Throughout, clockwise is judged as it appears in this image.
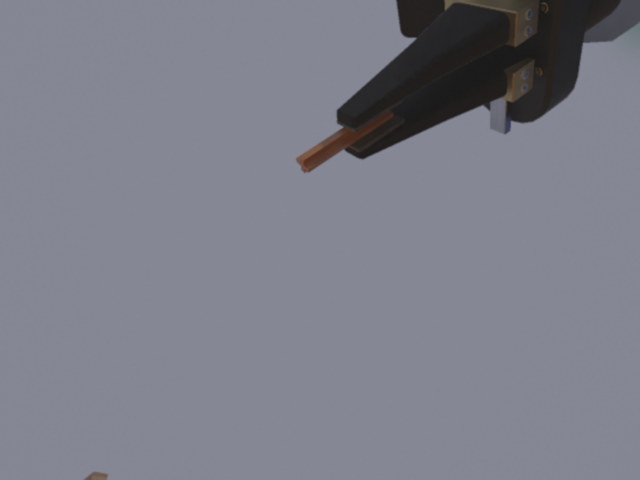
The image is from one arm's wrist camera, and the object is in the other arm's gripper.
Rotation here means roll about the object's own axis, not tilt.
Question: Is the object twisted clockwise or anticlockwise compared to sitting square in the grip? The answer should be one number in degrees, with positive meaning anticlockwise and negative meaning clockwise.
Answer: -17
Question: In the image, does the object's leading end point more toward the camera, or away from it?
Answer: toward
